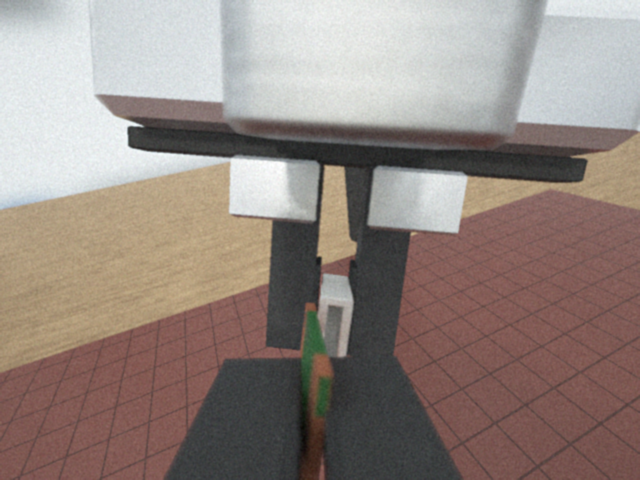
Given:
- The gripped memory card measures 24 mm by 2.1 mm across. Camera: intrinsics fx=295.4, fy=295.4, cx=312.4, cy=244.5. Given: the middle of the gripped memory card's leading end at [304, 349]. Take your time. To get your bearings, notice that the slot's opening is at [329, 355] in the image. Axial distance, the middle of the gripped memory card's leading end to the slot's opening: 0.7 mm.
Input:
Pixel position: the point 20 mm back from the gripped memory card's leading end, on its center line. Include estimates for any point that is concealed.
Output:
[309, 400]
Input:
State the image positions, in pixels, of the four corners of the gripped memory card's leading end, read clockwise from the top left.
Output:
[306, 302], [314, 303], [303, 394], [295, 393]
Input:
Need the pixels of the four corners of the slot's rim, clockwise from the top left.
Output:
[328, 305], [343, 307], [330, 402], [315, 400]
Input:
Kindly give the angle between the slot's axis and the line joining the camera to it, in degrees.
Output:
29
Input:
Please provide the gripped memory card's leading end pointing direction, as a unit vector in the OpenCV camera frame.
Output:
[-0.07, -0.12, 0.99]
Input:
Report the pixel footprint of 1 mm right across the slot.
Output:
4.0
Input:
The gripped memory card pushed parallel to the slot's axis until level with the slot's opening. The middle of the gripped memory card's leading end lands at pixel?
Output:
[305, 347]
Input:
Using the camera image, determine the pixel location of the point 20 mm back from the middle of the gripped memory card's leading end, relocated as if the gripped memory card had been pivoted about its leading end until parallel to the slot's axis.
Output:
[295, 403]
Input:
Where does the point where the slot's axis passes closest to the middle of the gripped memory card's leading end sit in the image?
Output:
[329, 356]
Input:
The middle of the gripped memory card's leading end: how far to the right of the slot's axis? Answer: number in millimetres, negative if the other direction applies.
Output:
-6
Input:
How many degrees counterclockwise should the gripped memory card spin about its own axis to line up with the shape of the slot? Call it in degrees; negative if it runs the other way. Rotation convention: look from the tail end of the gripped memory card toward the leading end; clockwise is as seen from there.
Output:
0
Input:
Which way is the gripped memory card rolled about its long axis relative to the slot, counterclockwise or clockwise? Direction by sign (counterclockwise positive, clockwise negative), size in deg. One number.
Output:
0
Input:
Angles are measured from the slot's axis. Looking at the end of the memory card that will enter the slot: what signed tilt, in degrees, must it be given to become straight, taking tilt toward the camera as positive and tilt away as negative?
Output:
2°
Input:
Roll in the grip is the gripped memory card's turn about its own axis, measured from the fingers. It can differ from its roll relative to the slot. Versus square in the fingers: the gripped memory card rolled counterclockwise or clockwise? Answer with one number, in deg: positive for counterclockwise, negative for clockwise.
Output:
-7
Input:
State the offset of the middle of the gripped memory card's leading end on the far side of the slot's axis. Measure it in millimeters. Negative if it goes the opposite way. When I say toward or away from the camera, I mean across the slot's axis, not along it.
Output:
-1
